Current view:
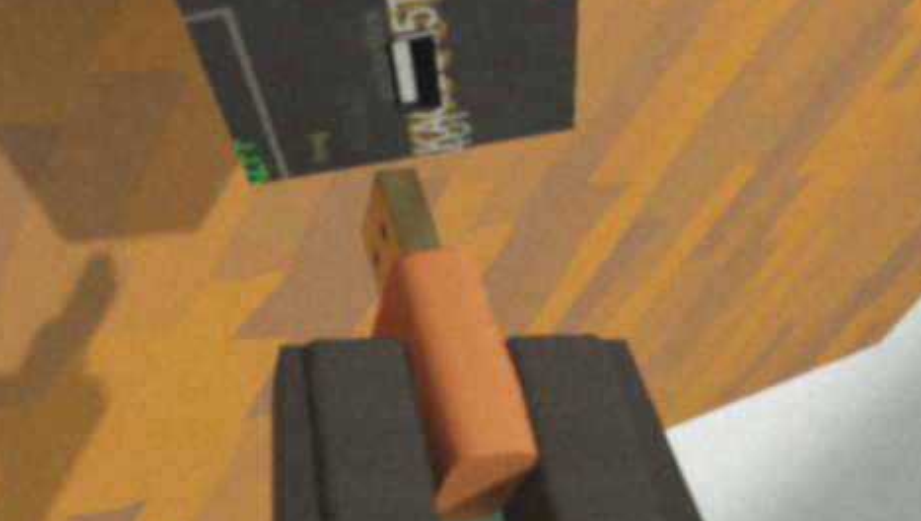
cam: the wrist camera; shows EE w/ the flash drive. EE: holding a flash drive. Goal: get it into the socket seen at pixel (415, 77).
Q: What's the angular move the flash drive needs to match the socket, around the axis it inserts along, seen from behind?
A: 16 degrees counterclockwise
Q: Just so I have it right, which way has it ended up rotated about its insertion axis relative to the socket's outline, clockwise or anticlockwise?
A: Clockwise
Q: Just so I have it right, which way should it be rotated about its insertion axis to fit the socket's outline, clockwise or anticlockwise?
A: Anticlockwise
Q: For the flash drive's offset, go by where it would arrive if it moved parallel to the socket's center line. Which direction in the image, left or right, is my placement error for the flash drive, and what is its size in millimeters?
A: Left, 6 mm
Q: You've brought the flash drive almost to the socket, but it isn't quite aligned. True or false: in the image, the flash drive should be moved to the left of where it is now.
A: False
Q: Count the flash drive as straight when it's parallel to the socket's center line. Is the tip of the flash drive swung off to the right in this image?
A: No.
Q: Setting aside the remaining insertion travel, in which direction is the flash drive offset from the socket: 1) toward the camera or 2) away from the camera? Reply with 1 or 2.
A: 2
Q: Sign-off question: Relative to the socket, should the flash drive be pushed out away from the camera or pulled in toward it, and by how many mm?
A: In toward the camera, 14 mm
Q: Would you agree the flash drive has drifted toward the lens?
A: No
